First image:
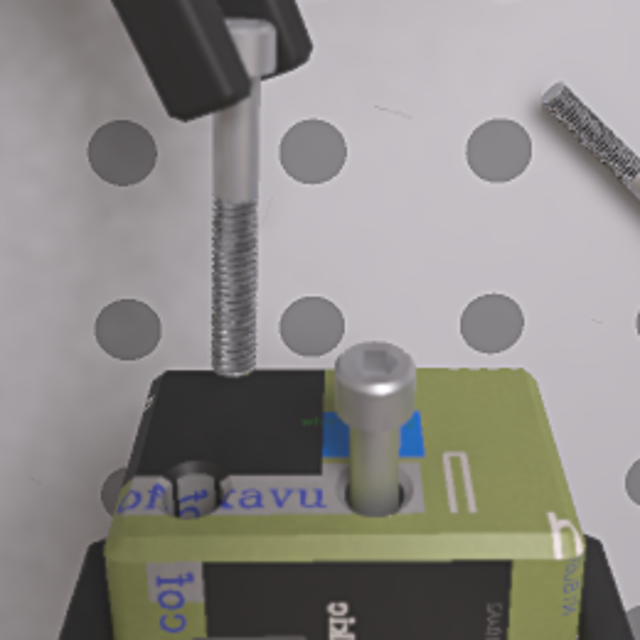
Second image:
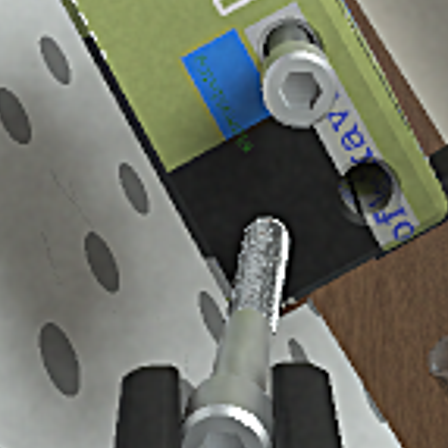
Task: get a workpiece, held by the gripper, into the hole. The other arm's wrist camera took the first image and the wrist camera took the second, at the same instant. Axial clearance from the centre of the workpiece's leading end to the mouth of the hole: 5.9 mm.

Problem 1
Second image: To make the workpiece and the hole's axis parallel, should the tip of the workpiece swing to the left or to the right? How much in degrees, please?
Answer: left, 9°
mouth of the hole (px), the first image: (192, 489)
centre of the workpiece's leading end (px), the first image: (233, 366)
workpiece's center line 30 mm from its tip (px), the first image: (236, 99)
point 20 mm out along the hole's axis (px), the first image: (180, 316)
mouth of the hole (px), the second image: (367, 191)
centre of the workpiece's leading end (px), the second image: (267, 238)
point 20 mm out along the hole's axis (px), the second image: (395, 269)
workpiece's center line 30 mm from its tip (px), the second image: (235, 398)
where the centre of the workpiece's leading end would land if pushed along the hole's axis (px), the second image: (264, 216)
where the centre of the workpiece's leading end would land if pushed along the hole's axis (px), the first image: (235, 410)
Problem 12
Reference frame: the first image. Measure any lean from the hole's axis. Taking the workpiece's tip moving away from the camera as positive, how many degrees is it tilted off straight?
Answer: -8°
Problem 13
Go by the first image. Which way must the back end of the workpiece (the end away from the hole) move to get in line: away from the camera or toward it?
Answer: Toward it
